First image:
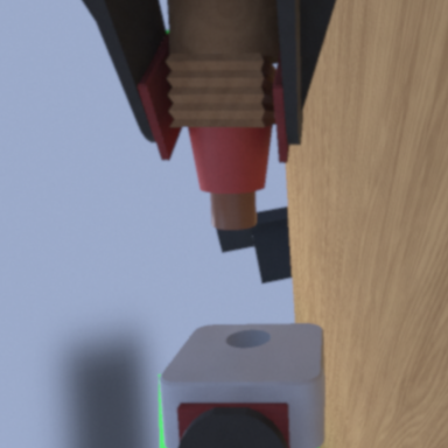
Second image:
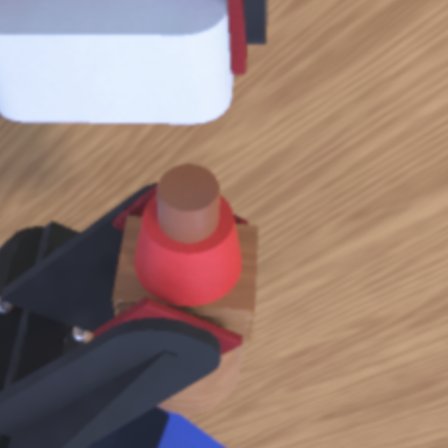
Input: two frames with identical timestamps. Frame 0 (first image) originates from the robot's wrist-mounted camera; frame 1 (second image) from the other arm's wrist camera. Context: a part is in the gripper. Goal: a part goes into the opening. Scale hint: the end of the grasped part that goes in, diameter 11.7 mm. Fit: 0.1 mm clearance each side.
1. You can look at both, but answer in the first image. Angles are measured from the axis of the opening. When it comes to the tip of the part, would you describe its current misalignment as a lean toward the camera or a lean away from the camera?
Away

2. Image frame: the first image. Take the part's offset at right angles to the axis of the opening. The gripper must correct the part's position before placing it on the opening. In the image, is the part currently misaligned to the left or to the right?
To the left

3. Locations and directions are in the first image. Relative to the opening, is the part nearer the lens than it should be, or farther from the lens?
Farther

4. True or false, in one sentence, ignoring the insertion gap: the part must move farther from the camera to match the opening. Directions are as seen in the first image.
False, it must not move farther from the camera.
